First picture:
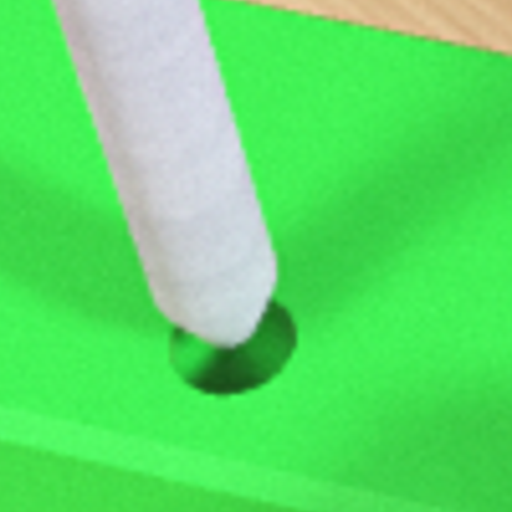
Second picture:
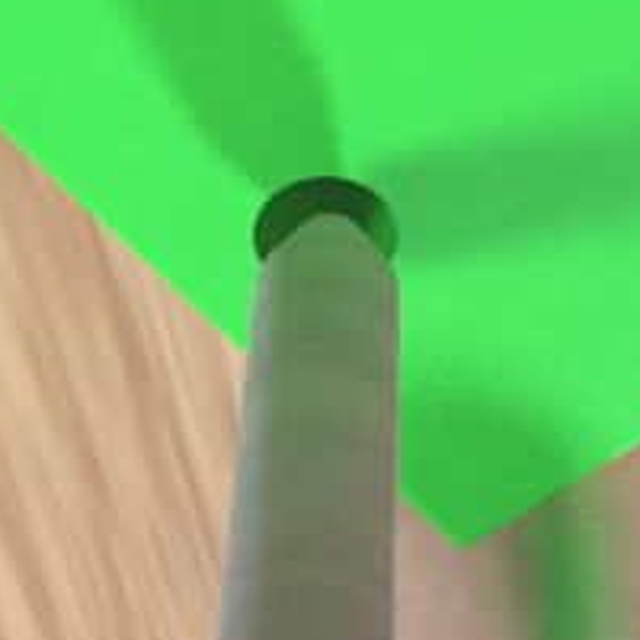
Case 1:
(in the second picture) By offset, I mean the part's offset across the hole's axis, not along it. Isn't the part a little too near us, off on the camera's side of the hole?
Yes
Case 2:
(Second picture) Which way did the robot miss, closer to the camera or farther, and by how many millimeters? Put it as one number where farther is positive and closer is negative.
-1 mm
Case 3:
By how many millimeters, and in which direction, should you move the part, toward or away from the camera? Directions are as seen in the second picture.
1 mm away from the camera
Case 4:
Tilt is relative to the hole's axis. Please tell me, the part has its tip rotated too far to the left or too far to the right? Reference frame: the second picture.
Too far to the right.
